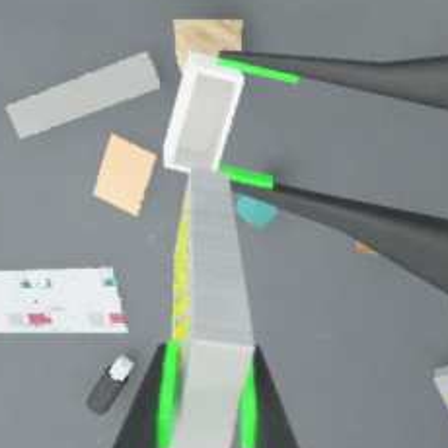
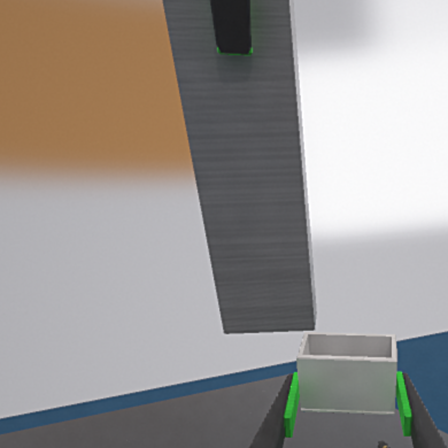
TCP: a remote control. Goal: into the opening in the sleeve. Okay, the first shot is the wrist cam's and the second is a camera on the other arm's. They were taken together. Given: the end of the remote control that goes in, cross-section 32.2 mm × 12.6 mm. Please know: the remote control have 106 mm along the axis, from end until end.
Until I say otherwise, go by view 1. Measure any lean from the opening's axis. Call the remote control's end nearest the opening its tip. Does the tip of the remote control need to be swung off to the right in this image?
No.
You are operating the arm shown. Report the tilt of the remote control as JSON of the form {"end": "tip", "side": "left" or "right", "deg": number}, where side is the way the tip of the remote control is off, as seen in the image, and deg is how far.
{"end": "tip", "side": "right", "deg": 2}
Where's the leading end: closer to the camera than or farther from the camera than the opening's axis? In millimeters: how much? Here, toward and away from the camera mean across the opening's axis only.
Farther, 27 mm
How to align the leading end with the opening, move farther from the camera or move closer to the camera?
Closer
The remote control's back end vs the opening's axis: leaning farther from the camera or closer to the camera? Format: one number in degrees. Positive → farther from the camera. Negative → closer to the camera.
1
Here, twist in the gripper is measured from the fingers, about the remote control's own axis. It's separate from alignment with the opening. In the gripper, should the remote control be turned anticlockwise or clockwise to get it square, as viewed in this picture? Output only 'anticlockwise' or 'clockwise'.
anticlockwise
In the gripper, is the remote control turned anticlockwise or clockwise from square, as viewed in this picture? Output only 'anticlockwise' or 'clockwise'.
clockwise
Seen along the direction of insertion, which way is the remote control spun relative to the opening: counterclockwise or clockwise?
It's spun counterclockwise.
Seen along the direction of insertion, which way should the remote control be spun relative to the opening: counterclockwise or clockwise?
It should be spun clockwise.
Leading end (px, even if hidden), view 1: [200, 212]
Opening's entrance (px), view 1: [203, 123]
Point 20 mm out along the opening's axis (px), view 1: [207, 140]
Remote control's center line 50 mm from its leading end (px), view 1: [204, 281]
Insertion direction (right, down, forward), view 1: [-0.12, -0.38, 0.92]
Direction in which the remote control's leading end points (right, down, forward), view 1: [-0.08, -0.40, 0.91]
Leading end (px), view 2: [272, 324]
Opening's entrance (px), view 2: [348, 345]
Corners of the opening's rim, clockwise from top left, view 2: [308, 334], [391, 336], [392, 357], [302, 354]
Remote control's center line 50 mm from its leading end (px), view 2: [255, 187]
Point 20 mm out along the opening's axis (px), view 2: [347, 300]
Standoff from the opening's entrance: 12 mm
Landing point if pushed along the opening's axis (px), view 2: [275, 352]
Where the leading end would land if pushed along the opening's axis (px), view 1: [199, 199]
